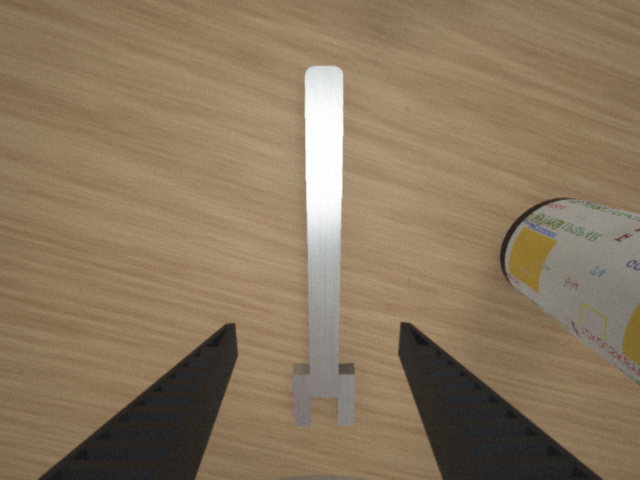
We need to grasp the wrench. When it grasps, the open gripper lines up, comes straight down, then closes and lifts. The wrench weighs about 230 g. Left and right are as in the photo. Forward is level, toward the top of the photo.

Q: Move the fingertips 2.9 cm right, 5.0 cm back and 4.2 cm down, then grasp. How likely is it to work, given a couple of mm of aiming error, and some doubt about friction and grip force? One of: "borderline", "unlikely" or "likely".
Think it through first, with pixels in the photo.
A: Open fingertips: [315, 371] and [427, 370]
Their height above the table: 0.5 cm
Way in: a finger hits the wrench at [308, 386].
Answer: unlikely

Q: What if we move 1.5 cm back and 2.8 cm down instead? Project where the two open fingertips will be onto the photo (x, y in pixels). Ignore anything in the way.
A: [253, 331] and [383, 331]

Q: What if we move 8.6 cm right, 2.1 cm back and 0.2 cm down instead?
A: [453, 380] and [603, 379]

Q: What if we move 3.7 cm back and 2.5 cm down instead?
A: [254, 373] and [381, 372]

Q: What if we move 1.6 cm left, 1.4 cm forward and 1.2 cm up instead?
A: [177, 325] and [363, 324]

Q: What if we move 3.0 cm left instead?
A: [156, 339] and [319, 338]

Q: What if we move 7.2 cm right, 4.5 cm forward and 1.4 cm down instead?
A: [425, 215] and [587, 214]
